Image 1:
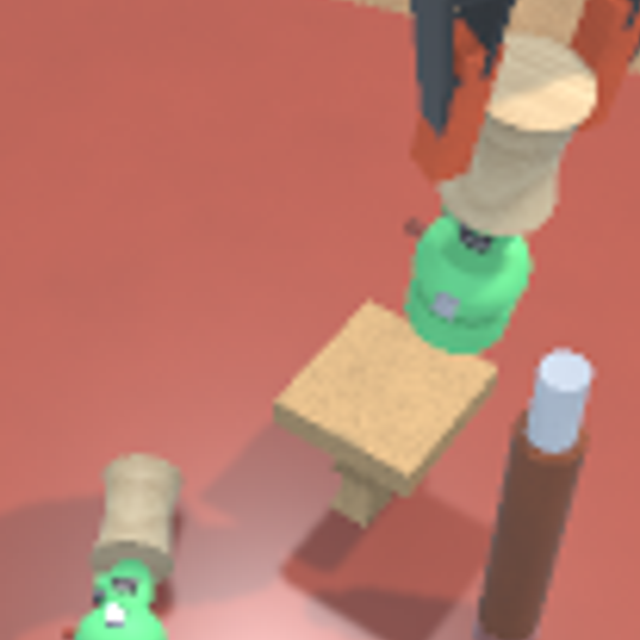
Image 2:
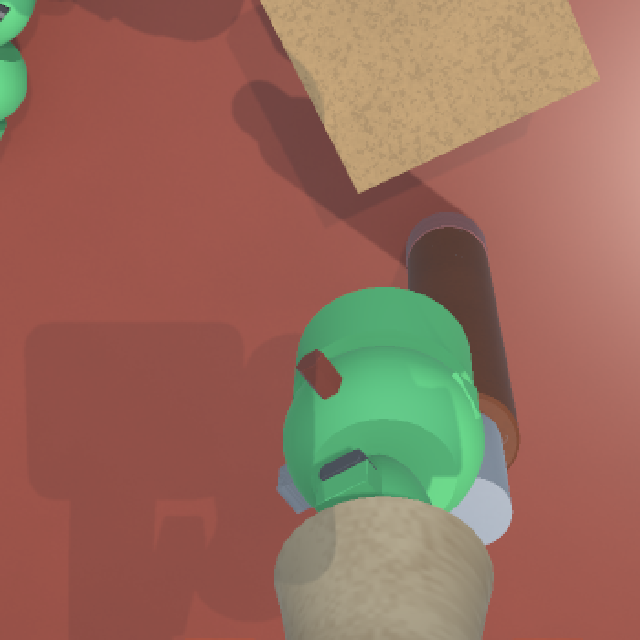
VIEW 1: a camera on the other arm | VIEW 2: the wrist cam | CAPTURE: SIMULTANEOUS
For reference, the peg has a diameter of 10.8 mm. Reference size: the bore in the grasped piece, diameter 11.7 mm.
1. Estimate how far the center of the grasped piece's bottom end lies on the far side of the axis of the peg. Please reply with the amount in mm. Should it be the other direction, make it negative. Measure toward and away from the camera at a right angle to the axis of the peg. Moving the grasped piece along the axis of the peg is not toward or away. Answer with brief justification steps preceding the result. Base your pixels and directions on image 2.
Image 2: leading end at (383, 360), peg at (472, 513)
Image 1: leading end at (456, 311), peg at (565, 371)
Let g be the gap along the axis, d the offset away from image 2's camera, and s the offset to the right in image 2
s ≈ -10.6 mm
In image 2 it looks -20.0 mm out along the axis: 0.51 g + 0.86 d + 0.05 s = -20.0
In image 1 it looks 7.2 mm out along the axis: 0.67 g - 0.49 d + 0.56 s = 7.2
Solving: g = 2.1 mm, d = -23.9 mm
So: -23.9
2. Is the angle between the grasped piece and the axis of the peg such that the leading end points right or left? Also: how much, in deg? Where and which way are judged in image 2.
0°
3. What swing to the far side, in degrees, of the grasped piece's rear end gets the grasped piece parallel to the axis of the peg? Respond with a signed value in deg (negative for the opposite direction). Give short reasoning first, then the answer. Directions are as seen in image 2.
Leading end at (383, 360)
30 mm back along its center line: (383, 516)
If it were straight, that would be at (380, 476)
The difference has a component of 41.6 px to the far side
At about 8.2 px/mm, that's 41.6 / 8.2 = 5.1 mm
Its rear end leans asin(5.1 / 30) = 10° that way, so its leading end points to the near side
So: -10
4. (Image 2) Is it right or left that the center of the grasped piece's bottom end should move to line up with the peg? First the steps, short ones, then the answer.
Leading end at (383, 360), peg at (472, 513)
Gap along the axis ≈ 2.0 mm
Pushed straight on, it lands at (384, 354)
Its miss has a component of 80.8 px left
Scale that way ≈ 7.64 px/mm
Offset = 80.8 / 7.64 = 10.6 mm
So: Right
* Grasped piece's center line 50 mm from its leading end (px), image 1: (509, 153)
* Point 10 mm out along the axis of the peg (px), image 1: (573, 338)
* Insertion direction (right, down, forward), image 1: [-0.01, 0.64, 0.77]
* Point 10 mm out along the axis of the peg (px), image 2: (476, 553)
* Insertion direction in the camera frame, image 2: [0.01, -0.42, 0.91]
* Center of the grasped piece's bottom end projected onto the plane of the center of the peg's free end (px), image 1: (455, 317)
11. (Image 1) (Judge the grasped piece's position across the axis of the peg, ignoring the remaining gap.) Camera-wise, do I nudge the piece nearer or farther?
nearer
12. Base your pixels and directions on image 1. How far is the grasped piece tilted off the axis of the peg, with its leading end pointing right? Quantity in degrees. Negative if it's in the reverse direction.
-7
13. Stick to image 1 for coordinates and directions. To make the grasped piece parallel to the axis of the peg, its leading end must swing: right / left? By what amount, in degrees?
Right, 7°
